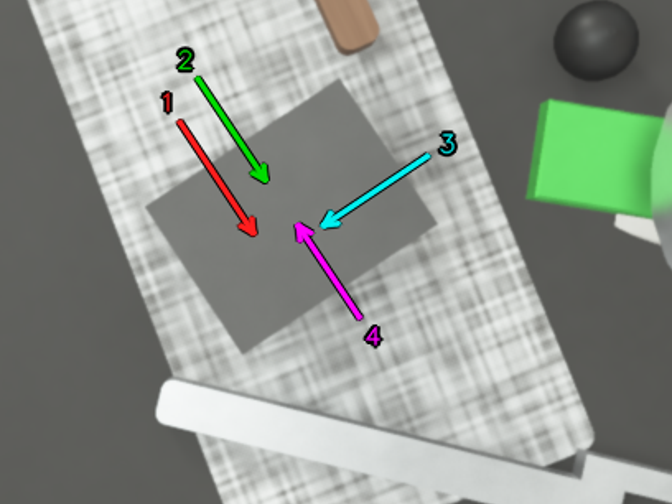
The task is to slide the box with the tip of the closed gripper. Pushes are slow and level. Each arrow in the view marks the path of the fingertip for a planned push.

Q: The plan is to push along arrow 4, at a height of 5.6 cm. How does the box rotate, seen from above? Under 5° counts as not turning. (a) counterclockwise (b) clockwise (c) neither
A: c
